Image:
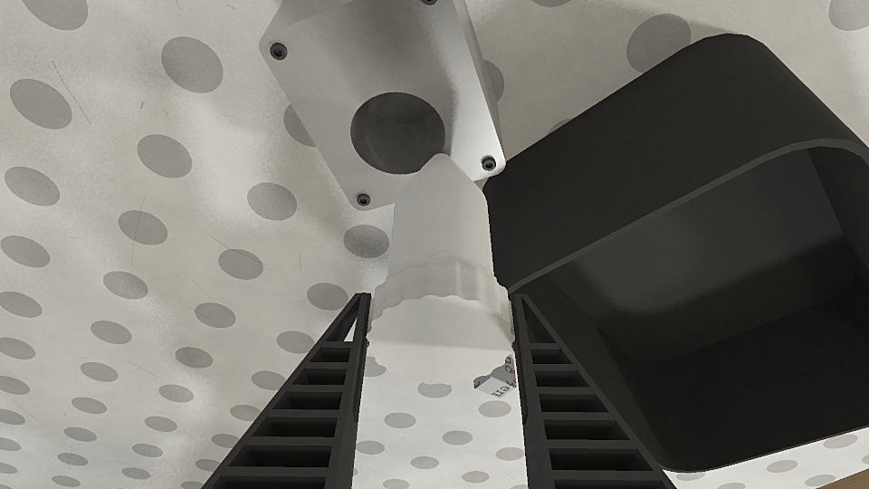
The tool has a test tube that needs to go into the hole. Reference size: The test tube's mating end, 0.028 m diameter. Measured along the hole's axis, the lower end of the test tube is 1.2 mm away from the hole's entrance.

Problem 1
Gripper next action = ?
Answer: Move the test tube 15 mm left and 8 mm towards the camera. Then push it straight in.
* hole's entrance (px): (398, 135)
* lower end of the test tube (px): (441, 162)
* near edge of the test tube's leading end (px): (441, 153)
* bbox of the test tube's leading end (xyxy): [430, 153, 451, 170]
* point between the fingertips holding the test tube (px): (440, 299)
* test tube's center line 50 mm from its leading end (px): (440, 269)
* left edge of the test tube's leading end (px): (430, 161)
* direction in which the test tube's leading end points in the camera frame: [0.01, -0.69, 0.73]
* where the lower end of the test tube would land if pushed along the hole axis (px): (441, 159)
